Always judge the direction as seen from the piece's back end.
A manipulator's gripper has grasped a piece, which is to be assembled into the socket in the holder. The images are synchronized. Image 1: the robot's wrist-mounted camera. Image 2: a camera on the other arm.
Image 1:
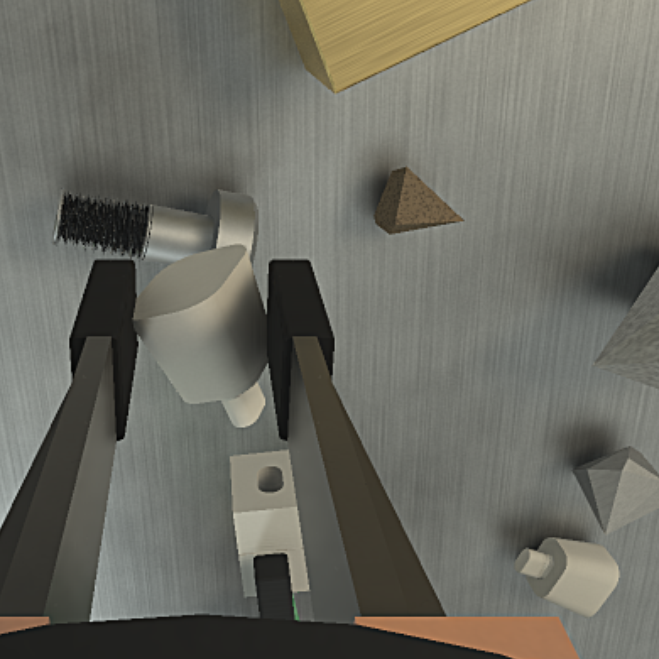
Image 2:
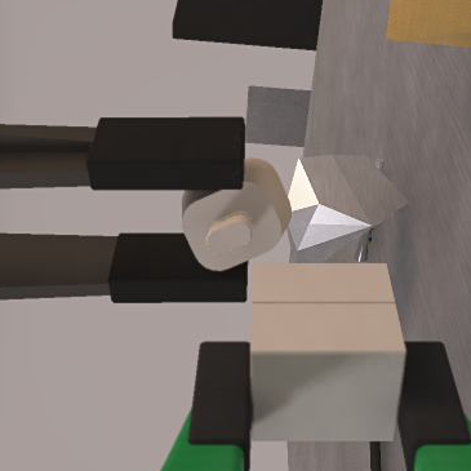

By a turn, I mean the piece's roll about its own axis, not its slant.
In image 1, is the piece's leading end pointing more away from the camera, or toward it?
away
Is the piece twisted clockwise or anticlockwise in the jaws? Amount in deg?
24.0° clockwise
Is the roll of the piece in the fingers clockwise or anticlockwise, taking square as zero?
clockwise
